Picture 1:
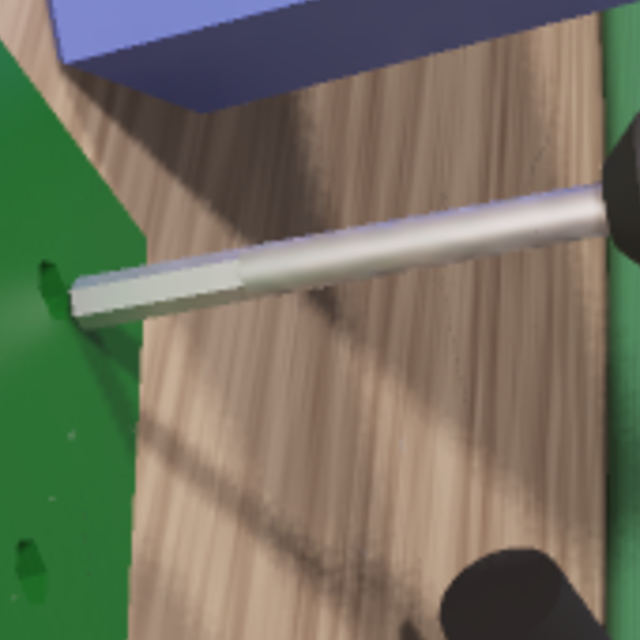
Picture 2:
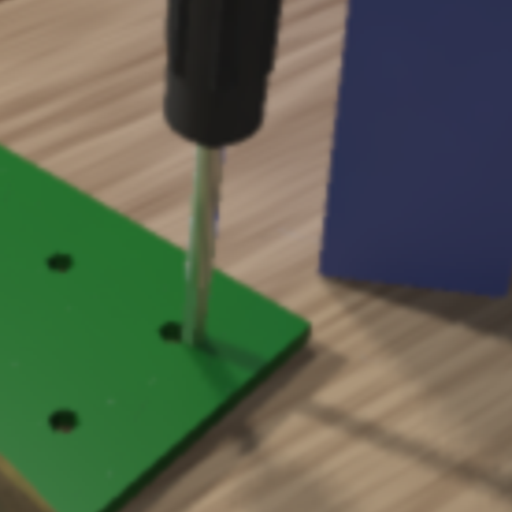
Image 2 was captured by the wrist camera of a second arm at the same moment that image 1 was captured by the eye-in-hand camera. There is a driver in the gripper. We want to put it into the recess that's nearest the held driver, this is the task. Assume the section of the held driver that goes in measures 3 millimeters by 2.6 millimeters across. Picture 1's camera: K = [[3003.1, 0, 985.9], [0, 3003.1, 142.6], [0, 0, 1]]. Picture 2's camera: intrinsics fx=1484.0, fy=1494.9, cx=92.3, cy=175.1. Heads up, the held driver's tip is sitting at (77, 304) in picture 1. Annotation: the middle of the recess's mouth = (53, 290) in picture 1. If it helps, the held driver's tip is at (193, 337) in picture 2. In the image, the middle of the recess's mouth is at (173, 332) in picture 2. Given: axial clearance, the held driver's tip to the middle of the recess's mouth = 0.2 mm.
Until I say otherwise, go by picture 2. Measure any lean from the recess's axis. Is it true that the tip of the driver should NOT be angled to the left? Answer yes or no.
yes
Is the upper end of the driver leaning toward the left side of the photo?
No
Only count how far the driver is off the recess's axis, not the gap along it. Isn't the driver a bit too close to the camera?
Yes
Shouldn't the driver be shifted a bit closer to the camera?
No
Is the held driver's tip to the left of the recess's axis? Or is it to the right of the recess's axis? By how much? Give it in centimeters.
0.24 cm right
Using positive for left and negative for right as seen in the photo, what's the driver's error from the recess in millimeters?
-2.4 mm
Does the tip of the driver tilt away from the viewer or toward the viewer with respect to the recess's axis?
Away
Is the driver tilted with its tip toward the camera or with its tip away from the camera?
It's tilted 4° with its tip away from the camera.
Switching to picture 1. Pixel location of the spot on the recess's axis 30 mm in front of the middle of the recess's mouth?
(564, 160)
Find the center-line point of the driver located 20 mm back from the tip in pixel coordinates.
(419, 242)
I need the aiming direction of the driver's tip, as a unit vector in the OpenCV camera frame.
[-0.98, 0.18, 0.05]
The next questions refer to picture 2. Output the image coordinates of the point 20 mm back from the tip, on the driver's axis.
(204, 212)
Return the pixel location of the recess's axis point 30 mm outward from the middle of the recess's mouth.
(179, 124)
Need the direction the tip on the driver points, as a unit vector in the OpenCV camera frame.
[-0.02, 0.74, 0.67]
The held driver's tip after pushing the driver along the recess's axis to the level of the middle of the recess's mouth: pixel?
(193, 338)
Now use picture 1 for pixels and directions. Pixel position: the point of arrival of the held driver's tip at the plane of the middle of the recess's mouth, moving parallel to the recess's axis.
(73, 305)
